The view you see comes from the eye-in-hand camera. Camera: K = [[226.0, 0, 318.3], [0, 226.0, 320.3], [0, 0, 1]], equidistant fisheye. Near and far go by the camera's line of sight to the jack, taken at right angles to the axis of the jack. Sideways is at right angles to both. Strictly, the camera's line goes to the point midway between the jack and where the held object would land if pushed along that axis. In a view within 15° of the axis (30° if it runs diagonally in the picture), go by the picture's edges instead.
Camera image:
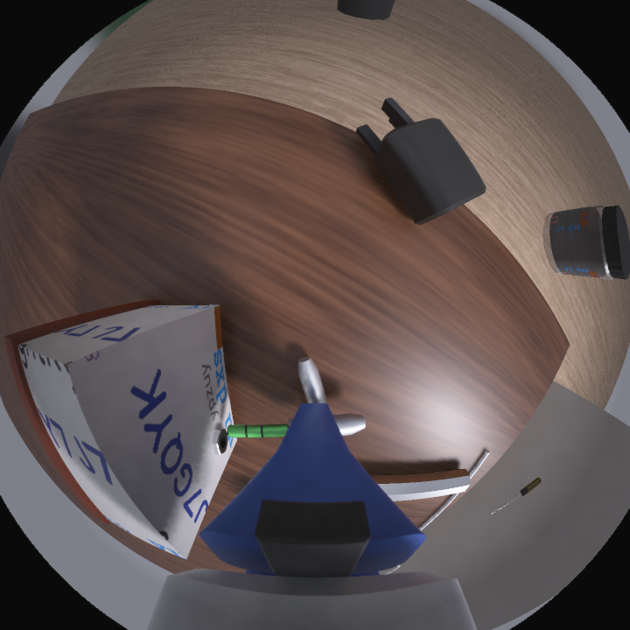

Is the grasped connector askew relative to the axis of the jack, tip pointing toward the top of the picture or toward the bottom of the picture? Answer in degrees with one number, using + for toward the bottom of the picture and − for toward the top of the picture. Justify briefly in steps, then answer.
Tip at (227,431)
50 mm back along its center line: (330,426)
If it were straight, that would be at (332,437)
The difference has a component of 12.2 px toward the top of the picture
At about 2.02 px/mm, that's 12.2 / 2.02 = 6.0 mm
Its rear end leans asin(6.0 / 50) = 7° that way, so its tip points toward the bottom of the picture
Final answer: 7
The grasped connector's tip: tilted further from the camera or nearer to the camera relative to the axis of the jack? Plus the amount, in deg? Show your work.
If it were straight, the grasped connector would be seen about 69° from end-on
It's seen about 76° from end-on
Its rear end leans 76 - 69 = 7° further from the camera, so its tip points nearer to the camera
Final answer: Nearer, 7°
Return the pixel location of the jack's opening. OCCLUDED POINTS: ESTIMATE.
(223,441)
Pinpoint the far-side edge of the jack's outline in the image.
(225,441)
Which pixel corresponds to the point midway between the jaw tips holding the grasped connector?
(313,423)
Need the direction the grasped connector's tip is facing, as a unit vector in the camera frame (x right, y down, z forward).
[-0.98, 0.02, -0.18]
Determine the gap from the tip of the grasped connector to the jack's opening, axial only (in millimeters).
1.9 mm
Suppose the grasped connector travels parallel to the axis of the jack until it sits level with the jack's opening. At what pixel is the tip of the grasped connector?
(224,430)
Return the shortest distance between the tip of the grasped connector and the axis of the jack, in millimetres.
5.6 mm
